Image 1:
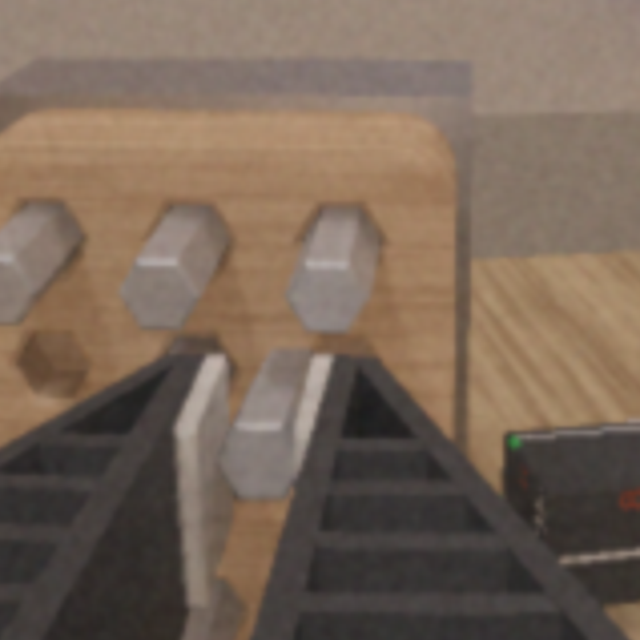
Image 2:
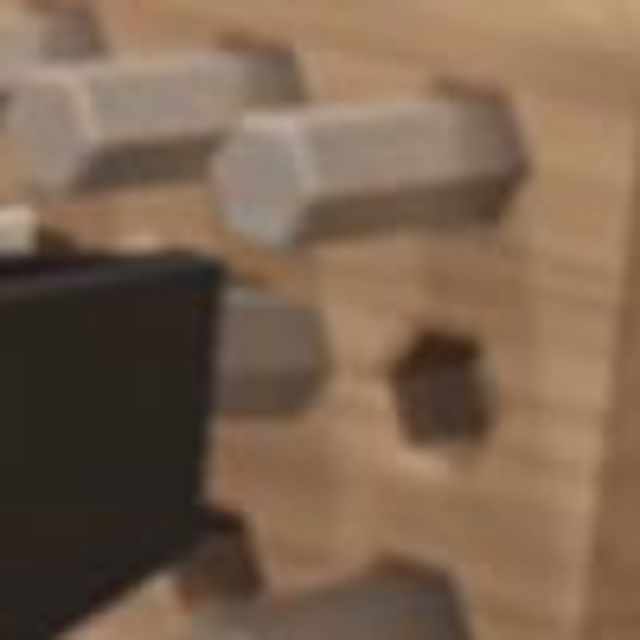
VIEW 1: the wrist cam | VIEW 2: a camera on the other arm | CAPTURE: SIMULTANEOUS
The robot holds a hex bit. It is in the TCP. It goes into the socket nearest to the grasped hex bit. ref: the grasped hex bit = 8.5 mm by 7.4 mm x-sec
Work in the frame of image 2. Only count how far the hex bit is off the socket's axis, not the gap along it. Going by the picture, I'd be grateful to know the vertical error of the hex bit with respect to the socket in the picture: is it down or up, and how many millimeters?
Up, 4.3 mm

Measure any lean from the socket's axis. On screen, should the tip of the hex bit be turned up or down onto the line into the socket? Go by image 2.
up

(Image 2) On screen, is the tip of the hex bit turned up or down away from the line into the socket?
down

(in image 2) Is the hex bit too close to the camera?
No.

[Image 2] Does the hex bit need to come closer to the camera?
Yes.
